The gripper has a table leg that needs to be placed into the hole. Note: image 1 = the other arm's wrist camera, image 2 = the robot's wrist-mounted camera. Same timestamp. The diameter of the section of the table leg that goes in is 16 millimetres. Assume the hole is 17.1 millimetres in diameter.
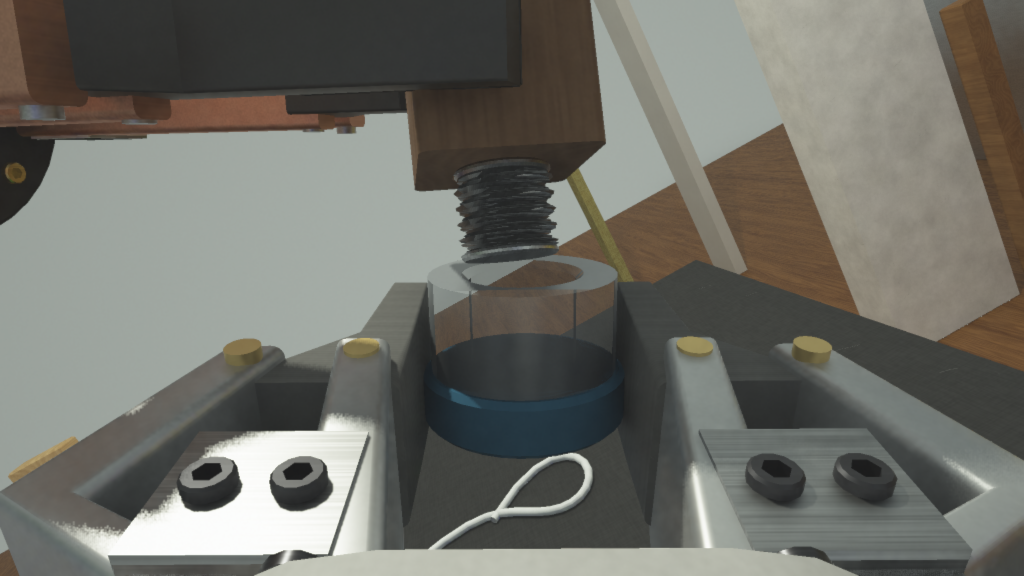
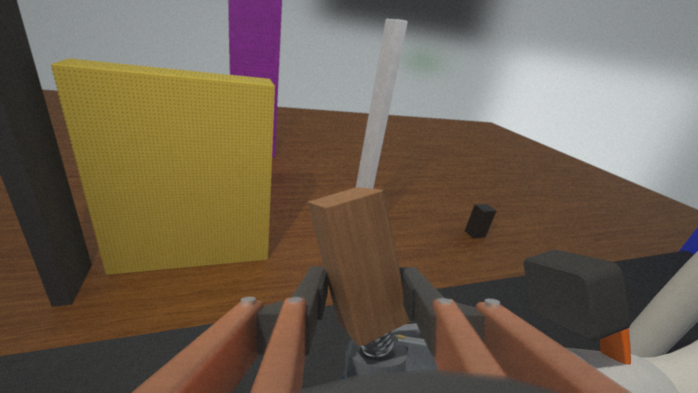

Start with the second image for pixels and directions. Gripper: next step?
Swing the table leg's rear end 14° to the right and 10° away from the viewer, pivoting on its leading end. Shift the table leg 0.6 mm to the left and 1.6 mm away from the viewer. Then guide it straight in.

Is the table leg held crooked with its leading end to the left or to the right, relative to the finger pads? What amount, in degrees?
13° right
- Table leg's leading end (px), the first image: (510,257)
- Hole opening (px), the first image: (522,272)
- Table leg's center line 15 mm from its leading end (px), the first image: (501,163)
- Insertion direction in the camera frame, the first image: [0.02, 0.97, 0.25]
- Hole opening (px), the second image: (376,350)
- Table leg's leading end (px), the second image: (378,346)
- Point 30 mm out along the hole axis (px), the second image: (379,288)
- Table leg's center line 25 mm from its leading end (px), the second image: (367,299)
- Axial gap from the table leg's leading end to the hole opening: 2.4 mm
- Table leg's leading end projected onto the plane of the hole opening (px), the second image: (377,351)
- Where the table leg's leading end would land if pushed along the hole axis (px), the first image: (511,272)

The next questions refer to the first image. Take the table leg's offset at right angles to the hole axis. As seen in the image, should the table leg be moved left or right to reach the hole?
Right

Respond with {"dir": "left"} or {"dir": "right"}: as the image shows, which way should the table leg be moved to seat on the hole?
{"dir": "right"}
